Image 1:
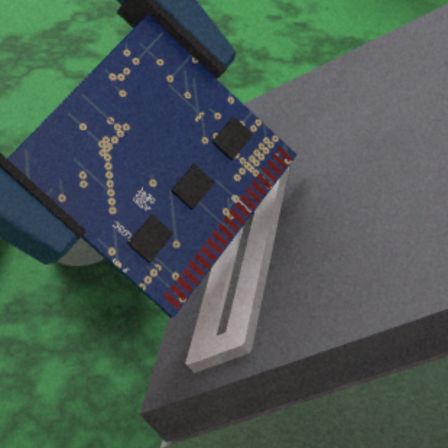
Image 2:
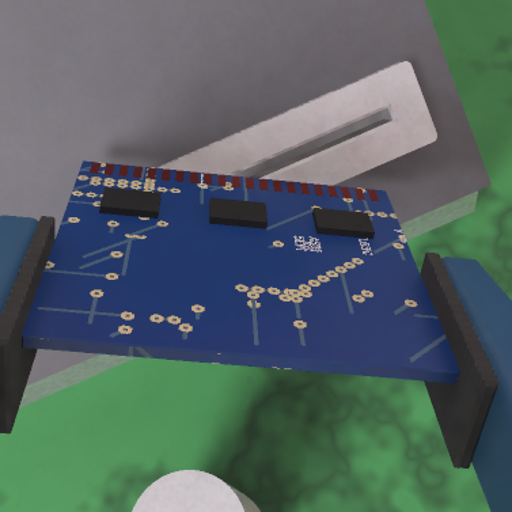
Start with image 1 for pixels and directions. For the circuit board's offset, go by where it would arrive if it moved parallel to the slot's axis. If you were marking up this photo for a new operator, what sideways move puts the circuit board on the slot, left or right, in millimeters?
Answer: Left, 1.9 mm
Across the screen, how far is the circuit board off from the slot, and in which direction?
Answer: 1.9 mm to the right
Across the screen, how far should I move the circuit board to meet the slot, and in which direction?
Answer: 1.9 mm to the left
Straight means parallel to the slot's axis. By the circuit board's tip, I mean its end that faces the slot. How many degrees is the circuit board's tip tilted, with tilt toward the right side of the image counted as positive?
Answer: 8°
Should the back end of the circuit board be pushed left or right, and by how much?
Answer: Right, 8°
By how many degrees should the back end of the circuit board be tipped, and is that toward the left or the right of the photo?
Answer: 8°, toward the right.
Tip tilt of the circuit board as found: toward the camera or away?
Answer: As found, the tip is tilted 17° toward the camera.
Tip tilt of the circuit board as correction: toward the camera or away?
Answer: As correction, the tip should be tilted 17° away from the camera.
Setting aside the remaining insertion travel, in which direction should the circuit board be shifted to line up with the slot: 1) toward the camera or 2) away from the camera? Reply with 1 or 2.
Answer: 1
